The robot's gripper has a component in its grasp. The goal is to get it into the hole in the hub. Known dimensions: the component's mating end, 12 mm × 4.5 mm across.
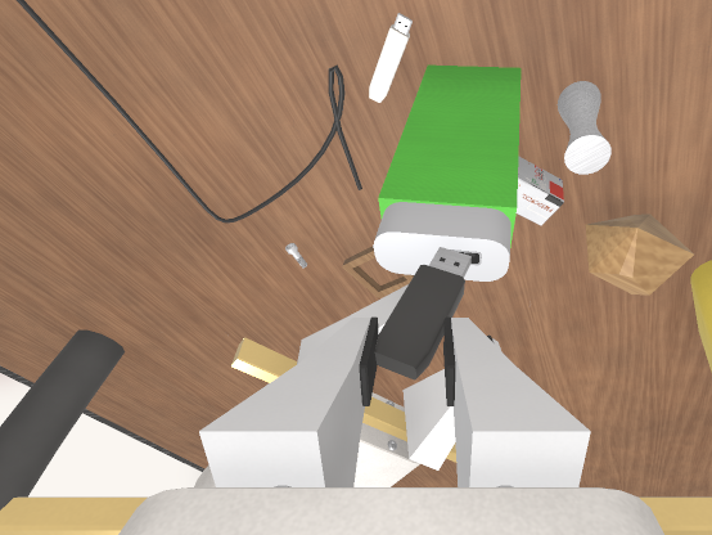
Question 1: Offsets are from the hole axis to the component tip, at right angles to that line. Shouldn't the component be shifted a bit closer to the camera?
No
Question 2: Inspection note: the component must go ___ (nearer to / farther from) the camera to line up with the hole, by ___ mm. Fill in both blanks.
Farther from, 2.1 mm
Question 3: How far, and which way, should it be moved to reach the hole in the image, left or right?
2.3 mm right
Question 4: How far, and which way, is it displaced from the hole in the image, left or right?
2.3 mm left
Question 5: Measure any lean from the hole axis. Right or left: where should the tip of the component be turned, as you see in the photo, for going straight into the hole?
left
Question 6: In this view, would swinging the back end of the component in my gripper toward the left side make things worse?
Yes
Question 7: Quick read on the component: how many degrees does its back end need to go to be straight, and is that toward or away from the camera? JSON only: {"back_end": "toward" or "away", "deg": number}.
{"back_end": "toward", "deg": 1.8}
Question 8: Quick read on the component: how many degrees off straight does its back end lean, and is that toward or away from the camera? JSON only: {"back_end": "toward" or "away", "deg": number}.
{"back_end": "away", "deg": 1.8}
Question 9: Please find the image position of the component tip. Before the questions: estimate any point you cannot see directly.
[455, 255]
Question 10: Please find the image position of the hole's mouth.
[461, 257]
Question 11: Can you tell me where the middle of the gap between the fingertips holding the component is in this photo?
[411, 334]
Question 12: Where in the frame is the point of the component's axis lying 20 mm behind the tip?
[433, 296]
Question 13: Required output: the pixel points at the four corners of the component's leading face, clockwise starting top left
[439, 246], [471, 255], [470, 264], [439, 255]
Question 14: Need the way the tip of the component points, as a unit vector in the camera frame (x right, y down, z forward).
[0.40, -0.71, 0.58]
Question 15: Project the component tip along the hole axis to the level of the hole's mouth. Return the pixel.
[455, 252]
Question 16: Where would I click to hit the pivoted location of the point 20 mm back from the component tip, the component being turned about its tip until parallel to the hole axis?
[448, 298]
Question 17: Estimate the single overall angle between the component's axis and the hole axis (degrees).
14.6
